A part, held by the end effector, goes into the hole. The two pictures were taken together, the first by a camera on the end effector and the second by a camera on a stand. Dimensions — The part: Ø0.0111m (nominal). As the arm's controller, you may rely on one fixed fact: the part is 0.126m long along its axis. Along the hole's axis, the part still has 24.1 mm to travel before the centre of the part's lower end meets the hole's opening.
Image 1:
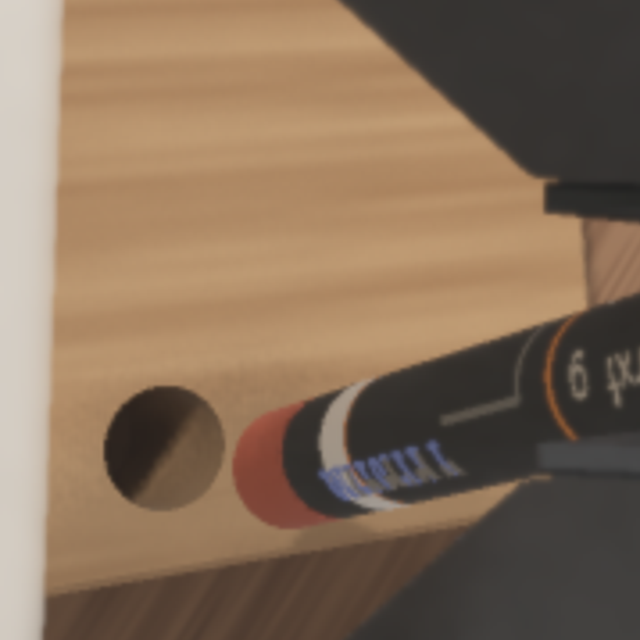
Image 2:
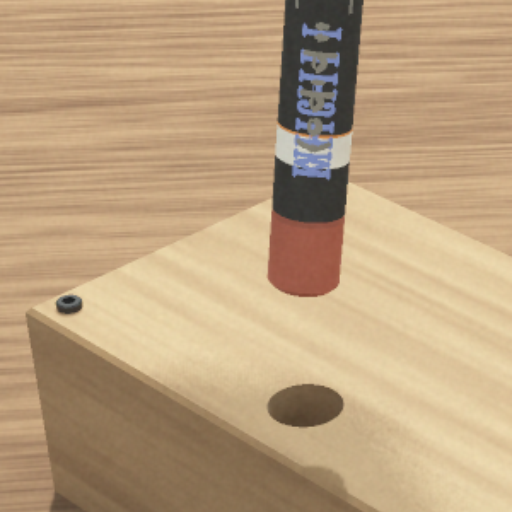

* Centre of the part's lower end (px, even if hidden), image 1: x=286, y=469
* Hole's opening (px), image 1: x=165, y=448
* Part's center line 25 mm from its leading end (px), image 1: x=401, y=438
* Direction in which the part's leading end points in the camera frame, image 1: [-0.55, 0.18, 0.81]
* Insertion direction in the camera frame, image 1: [-0.58, 0.02, 0.82]
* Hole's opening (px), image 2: x=305, y=405
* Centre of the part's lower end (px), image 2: x=303, y=285
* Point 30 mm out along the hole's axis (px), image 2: x=295, y=244
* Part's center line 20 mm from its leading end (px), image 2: x=312, y=162
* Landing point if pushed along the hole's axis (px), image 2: x=310, y=412
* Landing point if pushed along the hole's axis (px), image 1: x=187, y=454

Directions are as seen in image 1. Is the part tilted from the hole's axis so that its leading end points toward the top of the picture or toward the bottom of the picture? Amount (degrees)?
Down, 9 degrees

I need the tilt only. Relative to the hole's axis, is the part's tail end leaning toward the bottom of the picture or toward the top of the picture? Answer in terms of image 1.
Up

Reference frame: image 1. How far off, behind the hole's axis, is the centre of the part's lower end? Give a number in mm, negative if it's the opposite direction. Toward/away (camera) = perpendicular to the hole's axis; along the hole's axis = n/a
2.4

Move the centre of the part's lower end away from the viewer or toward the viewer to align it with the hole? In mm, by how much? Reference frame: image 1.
Toward, 2.4 mm

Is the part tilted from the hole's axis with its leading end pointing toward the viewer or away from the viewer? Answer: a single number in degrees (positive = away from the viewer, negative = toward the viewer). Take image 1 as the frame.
3

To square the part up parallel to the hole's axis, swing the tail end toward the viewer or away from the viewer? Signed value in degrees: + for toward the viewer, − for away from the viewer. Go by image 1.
-3
